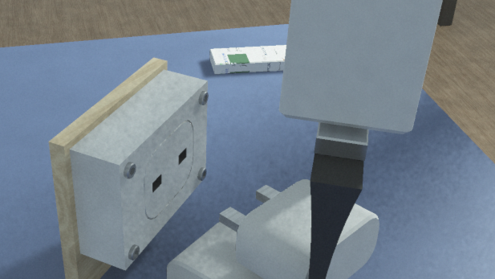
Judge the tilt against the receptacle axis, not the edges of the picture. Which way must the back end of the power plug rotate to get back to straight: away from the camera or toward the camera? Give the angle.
Away from the camera, 15°

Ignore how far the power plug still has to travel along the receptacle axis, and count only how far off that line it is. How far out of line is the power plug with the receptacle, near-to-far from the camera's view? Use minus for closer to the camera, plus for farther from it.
+7.5 mm

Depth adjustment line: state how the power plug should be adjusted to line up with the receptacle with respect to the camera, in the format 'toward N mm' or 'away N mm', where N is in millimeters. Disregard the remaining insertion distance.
toward 7.5 mm

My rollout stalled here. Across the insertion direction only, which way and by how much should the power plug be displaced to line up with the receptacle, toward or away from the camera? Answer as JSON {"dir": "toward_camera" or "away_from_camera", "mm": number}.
{"dir": "toward_camera", "mm": 7.5}

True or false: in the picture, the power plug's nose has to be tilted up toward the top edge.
False

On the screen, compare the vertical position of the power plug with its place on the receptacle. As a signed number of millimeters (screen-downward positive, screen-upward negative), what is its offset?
+4.0 mm

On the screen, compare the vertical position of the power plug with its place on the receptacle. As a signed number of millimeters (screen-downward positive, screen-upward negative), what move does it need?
-4.0 mm

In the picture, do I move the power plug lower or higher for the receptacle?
Move it higher in the picture.
